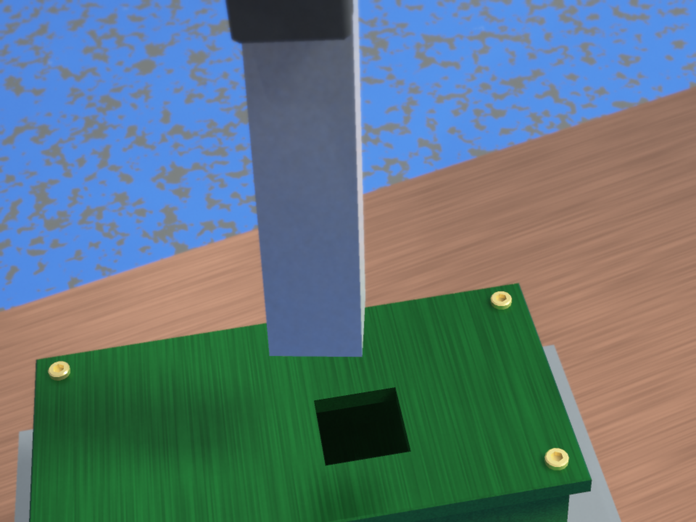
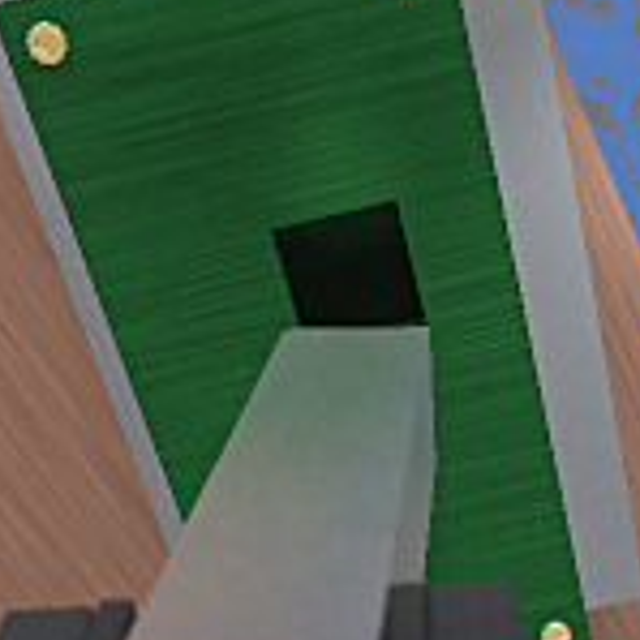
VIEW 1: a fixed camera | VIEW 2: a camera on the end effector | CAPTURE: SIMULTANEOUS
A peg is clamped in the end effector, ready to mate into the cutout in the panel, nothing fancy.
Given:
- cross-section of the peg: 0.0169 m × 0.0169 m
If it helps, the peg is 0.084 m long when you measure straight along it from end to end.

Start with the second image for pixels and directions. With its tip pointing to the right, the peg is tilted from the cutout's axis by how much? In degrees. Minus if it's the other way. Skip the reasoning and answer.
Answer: +5
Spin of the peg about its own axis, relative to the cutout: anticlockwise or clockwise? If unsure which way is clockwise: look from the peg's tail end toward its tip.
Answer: clockwise
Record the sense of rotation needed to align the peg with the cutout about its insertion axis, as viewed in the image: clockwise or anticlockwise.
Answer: anticlockwise
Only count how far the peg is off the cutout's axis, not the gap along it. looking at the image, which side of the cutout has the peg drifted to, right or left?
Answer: right
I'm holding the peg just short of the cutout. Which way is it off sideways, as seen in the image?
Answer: Right.
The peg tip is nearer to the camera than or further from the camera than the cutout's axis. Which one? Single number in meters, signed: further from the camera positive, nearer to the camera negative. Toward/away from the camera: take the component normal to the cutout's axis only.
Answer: +0.0060
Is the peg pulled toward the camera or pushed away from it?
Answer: pushed
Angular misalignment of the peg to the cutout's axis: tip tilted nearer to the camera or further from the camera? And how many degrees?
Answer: further, 2 deg
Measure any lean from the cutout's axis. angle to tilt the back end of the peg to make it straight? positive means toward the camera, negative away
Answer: -2°
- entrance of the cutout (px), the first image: (361, 425)
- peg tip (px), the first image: (318, 327)
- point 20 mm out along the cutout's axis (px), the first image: (354, 359)
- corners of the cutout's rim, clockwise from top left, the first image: (313, 400), (395, 387), (410, 451), (325, 465)
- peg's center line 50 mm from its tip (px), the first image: (305, 95)
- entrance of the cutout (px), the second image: (350, 279)
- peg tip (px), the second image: (362, 398)
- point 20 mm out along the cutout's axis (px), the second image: (350, 322)
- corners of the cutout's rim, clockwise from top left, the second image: (270, 230), (396, 199), (427, 325), (307, 354)
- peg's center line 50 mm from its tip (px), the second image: (313, 576)
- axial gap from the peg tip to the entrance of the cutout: 0.0302 m
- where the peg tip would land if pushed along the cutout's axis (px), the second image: (360, 323)
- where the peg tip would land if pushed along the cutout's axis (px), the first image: (331, 429)
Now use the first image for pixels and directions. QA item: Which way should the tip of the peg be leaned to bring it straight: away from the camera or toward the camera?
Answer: The tip should be leaned 5° away from the camera.
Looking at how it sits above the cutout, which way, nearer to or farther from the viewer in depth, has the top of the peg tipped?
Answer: Away from the viewer
